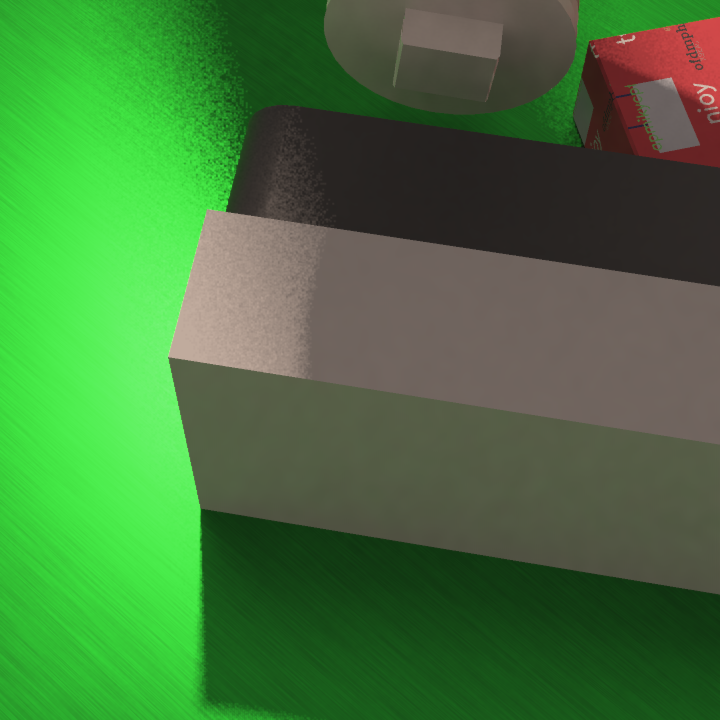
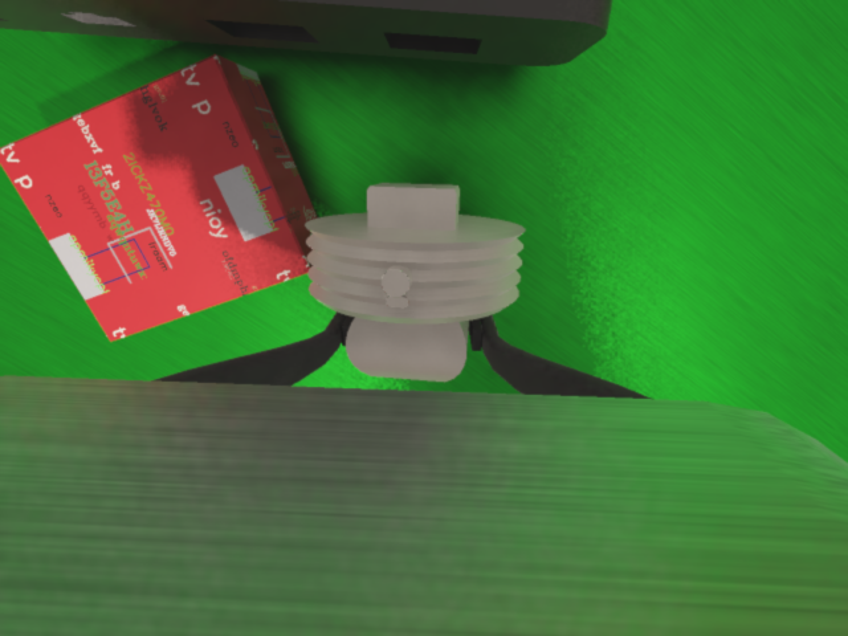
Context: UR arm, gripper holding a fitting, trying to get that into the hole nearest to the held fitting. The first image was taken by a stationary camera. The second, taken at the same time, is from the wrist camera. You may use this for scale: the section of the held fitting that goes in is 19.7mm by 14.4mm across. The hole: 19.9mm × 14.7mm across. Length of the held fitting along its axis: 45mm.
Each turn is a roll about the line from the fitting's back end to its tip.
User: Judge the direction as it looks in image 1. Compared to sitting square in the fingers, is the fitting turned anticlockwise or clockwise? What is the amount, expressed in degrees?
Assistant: clockwise, 5°
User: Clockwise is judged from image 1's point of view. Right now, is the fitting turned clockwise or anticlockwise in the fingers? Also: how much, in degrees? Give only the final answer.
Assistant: clockwise, 5°
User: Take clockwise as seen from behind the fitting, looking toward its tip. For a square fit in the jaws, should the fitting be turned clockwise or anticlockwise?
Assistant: clockwise
